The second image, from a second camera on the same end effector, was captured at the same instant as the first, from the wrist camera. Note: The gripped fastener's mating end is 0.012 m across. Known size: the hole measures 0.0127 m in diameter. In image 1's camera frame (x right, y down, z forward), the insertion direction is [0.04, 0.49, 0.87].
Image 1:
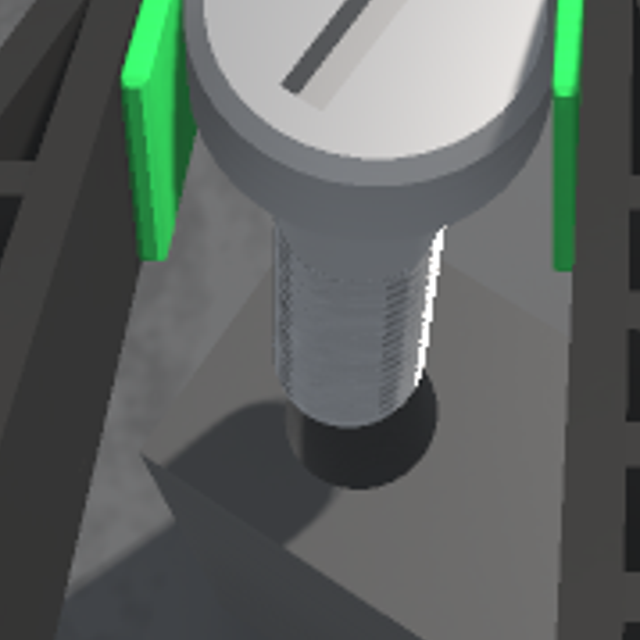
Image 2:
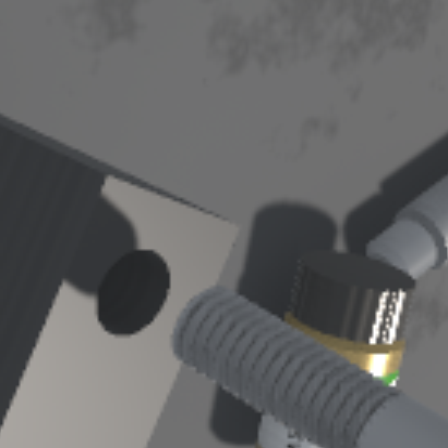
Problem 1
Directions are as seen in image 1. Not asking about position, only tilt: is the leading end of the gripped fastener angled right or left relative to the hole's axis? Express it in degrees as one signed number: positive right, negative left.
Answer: -7

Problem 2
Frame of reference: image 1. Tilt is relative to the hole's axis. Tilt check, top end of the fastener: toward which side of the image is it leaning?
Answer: Right

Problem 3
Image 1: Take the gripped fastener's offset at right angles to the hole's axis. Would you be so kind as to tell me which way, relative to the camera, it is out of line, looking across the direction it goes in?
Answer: Away from the camera

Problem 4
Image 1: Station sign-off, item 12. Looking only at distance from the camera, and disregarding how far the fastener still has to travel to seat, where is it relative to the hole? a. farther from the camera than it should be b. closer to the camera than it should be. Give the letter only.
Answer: a
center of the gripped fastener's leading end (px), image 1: (348, 357)
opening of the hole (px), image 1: (361, 413)
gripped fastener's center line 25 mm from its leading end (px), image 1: (357, 237)
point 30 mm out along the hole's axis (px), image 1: (327, 290)
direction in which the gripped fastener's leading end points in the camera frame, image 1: [-0.07, 0.51, 0.85]
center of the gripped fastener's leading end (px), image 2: (202, 323)
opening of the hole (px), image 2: (133, 293)
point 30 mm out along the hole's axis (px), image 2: (299, 378)
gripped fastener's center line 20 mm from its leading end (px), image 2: (317, 394)
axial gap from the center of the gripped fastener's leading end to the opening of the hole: 12.1 mm
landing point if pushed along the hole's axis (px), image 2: (138, 290)
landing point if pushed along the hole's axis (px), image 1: (360, 403)

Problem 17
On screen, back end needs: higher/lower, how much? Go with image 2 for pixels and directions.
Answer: Higher, 4°

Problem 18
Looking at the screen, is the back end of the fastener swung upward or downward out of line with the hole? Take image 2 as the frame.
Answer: downward
